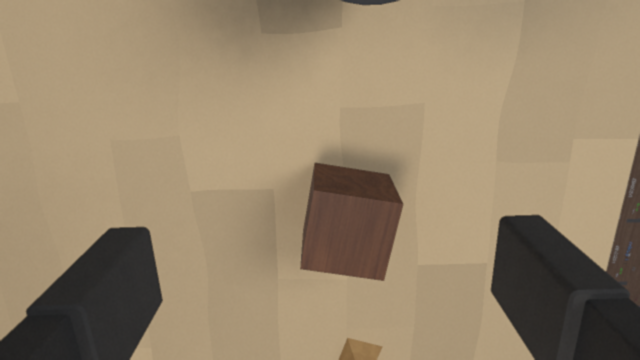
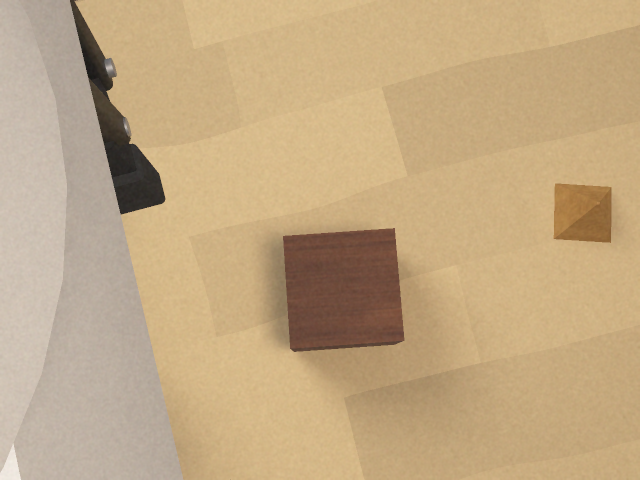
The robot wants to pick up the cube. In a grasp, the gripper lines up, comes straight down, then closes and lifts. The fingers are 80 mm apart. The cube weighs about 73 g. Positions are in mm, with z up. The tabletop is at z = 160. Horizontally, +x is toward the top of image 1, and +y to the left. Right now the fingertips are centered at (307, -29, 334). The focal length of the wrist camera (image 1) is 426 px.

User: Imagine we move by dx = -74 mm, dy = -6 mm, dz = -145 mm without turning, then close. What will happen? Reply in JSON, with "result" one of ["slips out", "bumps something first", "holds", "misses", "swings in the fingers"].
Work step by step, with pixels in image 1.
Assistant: Open fingertips: (266, 244) and (395, 241)
Their height above the table: 28 mm
Way in: clear.
The fingers overlap it by 21 mm from their tips.
Width at the pads: 53 mm
Once gripped, the pads press on it about 5° from head-on.
Weight: about 73 g
Center of mass: (347, 218), 16 mm horizontally from the middle of where it's gripped
The pads can hold that.
Answer: {"result": "holds"}
